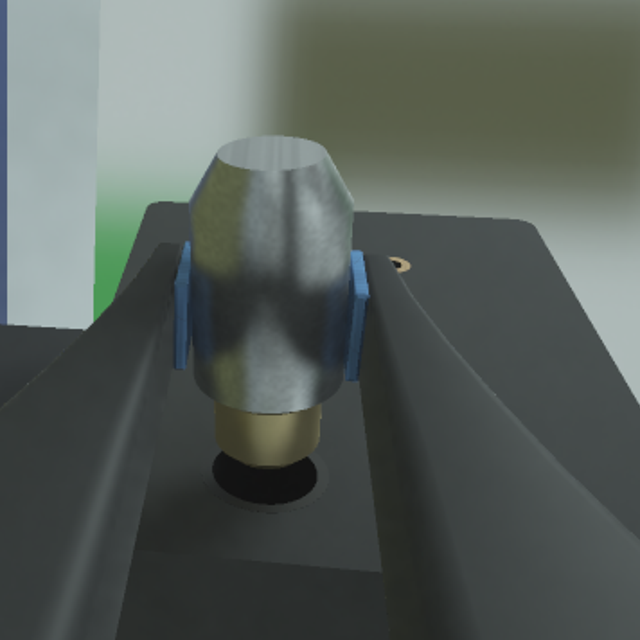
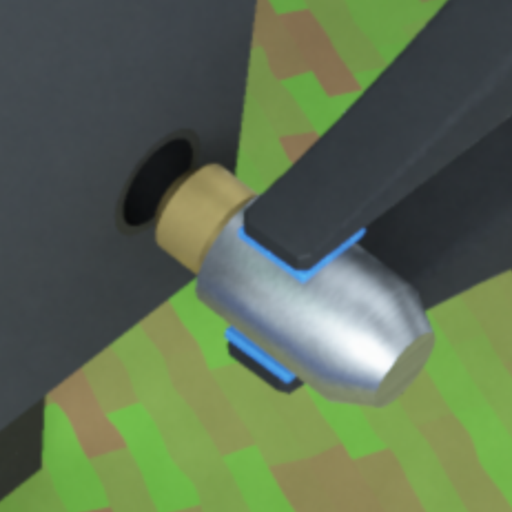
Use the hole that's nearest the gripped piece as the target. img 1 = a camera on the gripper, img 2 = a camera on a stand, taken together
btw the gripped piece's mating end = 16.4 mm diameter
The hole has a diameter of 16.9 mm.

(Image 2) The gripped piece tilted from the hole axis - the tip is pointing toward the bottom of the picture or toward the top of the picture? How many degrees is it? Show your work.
Tip at x=179, y=197
30 mm back along its center line: x=316, y=302
If it were straight, that would be at x=317, y=297
The difference has a component of 4.9 px toward the bottom of the picture
At about 6.29 px/mm, that's 4.9 / 6.29 = 0.8 mm
Its back end leans asin(0.8 / 30) = 2° that way, so its tip points toward the top of the picture
So: 2 degrees up
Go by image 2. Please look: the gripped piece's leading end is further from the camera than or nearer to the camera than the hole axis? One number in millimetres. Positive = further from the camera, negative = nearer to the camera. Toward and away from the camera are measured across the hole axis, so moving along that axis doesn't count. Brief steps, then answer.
Image 2: tip at x=179, y=197, hole at x=157, y=182
Image 1: tip at x=266, y=447, hole at x=264, y=471
Let g be the gap along the axis, d the offset away from image 2's camera, and s the offset downward in image 2
s ≈ 0.0 mm
In image 2 it looks 4.3 mm out along the axis: 0.9 g + 0.43 d = 4.3
In image 1 it looks 0.0 mm across the axis (right is positive): -0.79 d - 0.61 s = 0.0
Solving: g = 4.8 mm, d = 0.0 mm
So: 0.0
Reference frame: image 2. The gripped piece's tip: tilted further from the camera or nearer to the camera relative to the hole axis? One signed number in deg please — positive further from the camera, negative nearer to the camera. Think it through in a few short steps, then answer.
Tip at x=179, y=197
30 mm back along its center line: x=316, y=302
If it were straight, that would be at x=317, y=297
The difference has a component of 2.8 px further from the camera
At about 2.32 px/mm, that's 2.8 / 2.32 = 1.2 mm
Its back end leans asin(1.2 / 30) = 2° that way, so its tip points nearer to the camera
So: -2
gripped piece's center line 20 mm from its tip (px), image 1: x=268, y=337
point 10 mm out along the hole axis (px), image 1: x=268, y=419
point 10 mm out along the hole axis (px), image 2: x=202, y=214
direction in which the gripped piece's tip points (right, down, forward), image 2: [-0.72, -0.59, 0.36]
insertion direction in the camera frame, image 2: [-0.72, -0.57, 0.40]
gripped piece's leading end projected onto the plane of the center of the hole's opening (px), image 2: x=157, y=182
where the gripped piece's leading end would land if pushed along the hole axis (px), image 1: x=264, y=471
